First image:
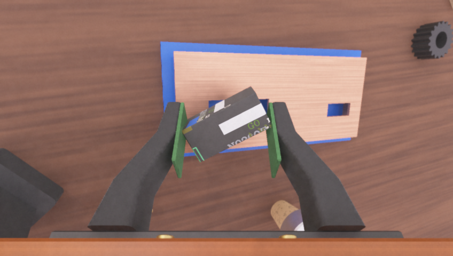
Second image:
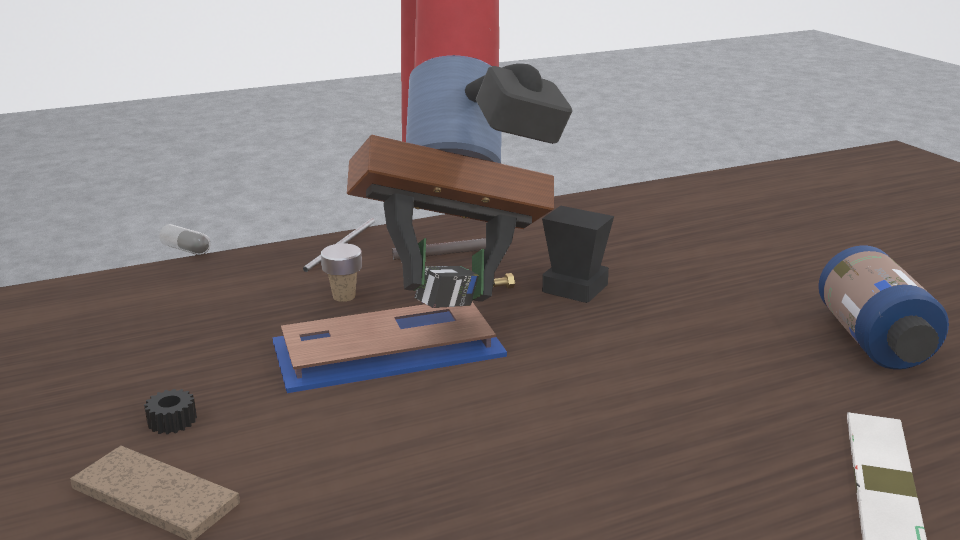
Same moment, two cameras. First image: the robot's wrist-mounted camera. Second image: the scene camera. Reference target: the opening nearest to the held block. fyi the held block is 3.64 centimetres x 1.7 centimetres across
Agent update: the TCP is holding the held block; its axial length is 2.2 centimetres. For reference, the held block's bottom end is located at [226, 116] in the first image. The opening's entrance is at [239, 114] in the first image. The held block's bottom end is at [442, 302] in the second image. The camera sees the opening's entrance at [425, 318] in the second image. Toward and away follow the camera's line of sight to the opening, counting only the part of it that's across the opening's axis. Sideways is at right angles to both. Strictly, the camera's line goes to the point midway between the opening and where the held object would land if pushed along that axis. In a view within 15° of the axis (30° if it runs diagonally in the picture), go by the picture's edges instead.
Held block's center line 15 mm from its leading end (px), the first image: [226, 124]
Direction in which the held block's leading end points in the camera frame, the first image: [0.00, -0.29, 0.96]
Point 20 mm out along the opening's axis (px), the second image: [424, 290]
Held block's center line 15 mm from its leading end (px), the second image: [449, 280]
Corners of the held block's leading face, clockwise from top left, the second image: [415, 298], [452, 296], [469, 305], [432, 308]
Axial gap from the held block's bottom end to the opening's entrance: 10.7 mm
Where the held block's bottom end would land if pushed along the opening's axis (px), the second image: [443, 317]
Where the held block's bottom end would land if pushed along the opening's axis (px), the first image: [220, 113]
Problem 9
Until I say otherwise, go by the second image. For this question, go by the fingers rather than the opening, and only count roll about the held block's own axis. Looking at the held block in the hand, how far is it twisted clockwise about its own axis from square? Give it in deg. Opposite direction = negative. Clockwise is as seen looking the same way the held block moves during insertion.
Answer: -28
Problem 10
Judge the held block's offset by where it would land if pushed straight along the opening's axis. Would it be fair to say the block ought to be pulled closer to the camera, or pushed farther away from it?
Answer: pulled
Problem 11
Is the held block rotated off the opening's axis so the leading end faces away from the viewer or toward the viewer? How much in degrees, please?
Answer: 9 deg toward
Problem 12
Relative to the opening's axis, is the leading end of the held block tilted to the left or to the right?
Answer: Left
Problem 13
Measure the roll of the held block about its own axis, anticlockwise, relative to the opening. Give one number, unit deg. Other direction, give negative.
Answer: 29
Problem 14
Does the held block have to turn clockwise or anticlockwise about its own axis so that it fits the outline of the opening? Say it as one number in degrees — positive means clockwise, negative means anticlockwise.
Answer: 29
